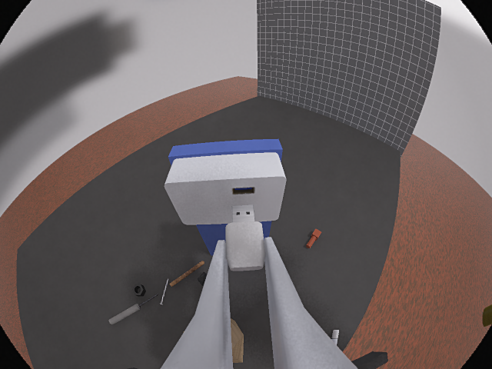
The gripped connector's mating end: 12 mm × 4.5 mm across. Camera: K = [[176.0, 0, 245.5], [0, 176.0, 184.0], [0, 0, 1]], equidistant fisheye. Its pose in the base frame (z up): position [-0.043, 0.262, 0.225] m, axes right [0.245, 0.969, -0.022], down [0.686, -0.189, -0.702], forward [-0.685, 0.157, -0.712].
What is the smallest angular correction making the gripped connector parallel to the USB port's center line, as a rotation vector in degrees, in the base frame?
[0, 0, 0]
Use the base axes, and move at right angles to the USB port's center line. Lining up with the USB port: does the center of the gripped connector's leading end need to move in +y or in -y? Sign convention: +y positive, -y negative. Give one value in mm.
1.0
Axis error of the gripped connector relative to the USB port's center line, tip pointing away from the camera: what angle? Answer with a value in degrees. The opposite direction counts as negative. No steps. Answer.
0
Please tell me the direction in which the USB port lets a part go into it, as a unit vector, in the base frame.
[-0.98, 0.19, 0.00]
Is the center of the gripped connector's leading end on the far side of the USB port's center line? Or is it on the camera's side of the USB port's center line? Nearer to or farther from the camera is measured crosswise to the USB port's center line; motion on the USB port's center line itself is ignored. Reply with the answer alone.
Far side
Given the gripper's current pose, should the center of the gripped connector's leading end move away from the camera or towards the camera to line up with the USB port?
Towards
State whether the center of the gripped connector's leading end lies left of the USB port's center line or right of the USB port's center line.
Left
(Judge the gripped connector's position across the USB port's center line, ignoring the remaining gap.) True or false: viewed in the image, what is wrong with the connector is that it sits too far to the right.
False
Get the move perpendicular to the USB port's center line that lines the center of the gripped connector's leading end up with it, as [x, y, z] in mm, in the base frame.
[0.2, 1.0, 5.2]
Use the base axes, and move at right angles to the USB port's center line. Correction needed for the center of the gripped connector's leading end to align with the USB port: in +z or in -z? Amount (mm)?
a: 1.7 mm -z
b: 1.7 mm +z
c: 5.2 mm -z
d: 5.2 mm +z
d
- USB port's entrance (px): (243, 190)
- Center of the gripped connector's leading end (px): (242, 207)
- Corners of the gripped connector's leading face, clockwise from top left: (231, 205), (253, 204), (253, 209), (232, 210)
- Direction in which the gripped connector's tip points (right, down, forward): [-0.06, -0.71, 0.70]
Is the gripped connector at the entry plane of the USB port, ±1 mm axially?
No
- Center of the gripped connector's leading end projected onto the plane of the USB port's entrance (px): (242, 196)
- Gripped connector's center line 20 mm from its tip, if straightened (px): (244, 238)
